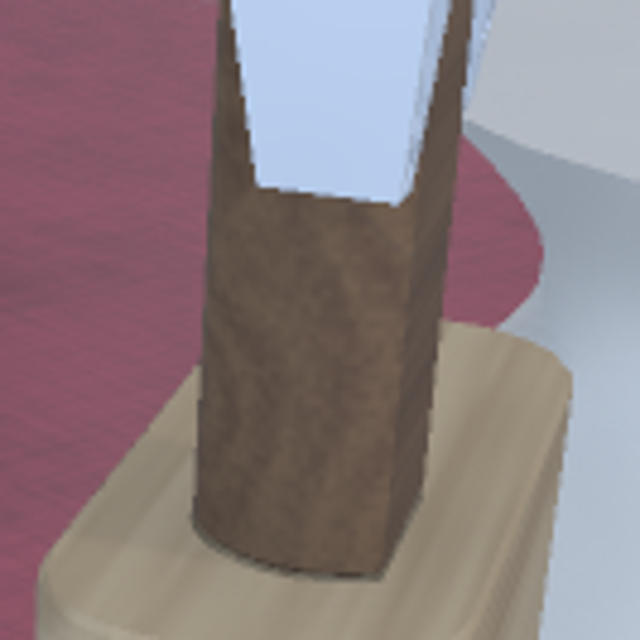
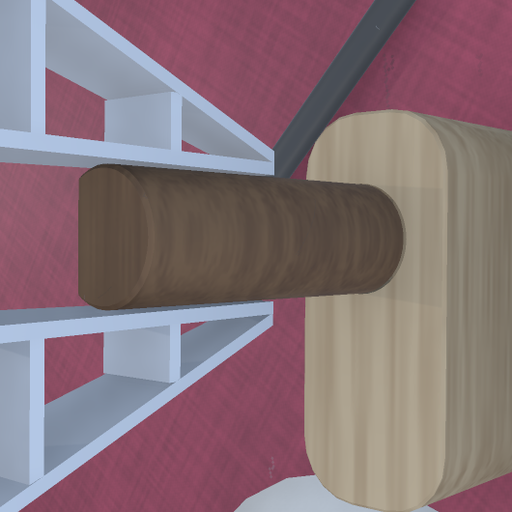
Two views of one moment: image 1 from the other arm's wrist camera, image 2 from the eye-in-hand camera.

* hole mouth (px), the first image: [327, 524]
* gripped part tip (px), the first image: [327, 522]
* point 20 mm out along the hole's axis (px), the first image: [351, 231]
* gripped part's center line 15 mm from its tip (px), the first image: [345, 306]
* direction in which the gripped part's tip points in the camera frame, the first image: [-0.06, 0.84, 0.53]
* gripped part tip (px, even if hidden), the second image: [359, 238]
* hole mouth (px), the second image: [360, 238]
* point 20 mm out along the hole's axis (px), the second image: [281, 238]
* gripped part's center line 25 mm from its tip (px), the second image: [258, 238]
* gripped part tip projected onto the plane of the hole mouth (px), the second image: [360, 238]
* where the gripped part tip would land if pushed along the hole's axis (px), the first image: [327, 524]
